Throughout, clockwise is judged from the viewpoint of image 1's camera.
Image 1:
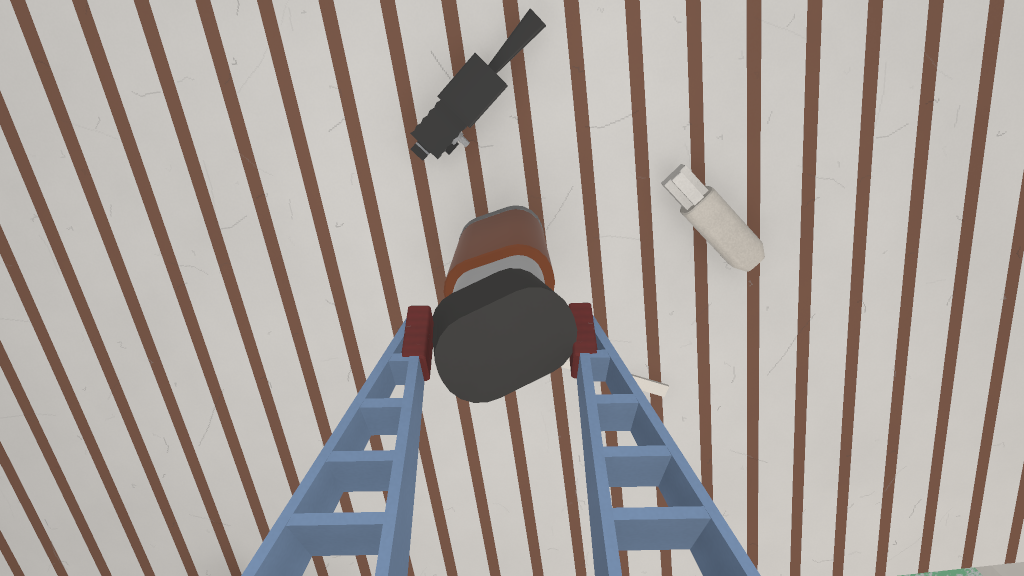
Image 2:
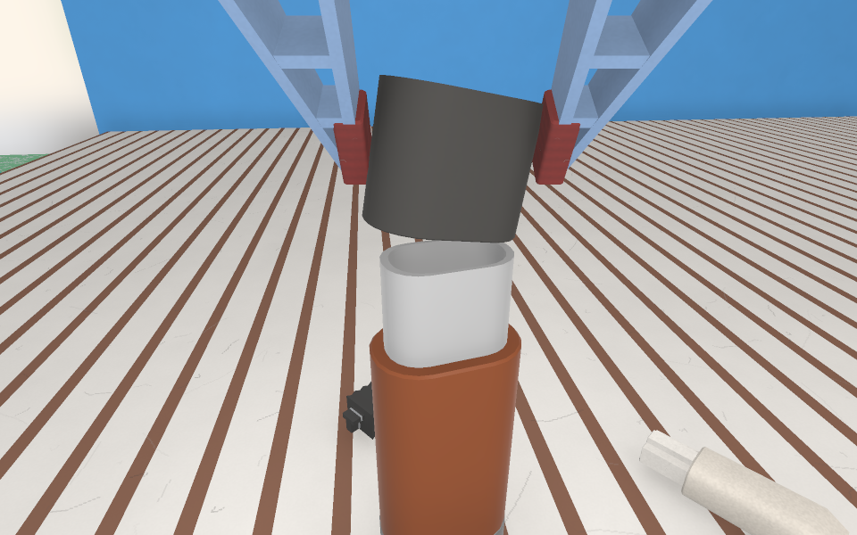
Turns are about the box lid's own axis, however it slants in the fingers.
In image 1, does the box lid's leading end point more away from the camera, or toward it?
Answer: Away
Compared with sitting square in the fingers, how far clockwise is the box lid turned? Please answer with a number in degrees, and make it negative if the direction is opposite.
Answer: -23.1
